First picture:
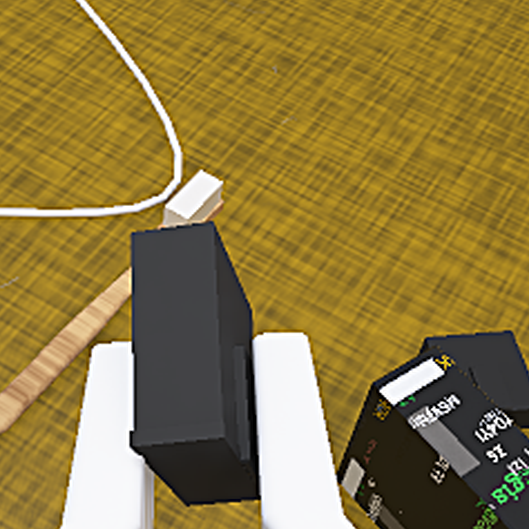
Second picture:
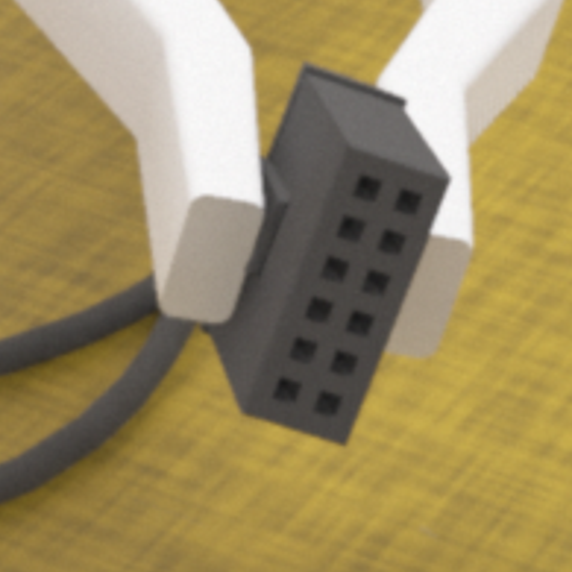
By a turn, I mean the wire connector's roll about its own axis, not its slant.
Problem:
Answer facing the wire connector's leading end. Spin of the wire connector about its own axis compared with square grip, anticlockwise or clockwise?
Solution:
Clockwise

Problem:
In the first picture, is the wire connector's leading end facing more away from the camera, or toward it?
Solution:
Away

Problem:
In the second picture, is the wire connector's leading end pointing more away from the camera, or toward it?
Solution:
Toward

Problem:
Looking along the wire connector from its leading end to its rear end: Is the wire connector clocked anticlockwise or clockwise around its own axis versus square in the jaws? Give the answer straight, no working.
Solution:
Clockwise

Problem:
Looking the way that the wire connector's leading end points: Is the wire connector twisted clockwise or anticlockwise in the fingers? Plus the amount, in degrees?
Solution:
Anticlockwise, 8°

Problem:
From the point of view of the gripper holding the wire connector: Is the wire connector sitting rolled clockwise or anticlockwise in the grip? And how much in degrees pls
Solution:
Anticlockwise, 8°
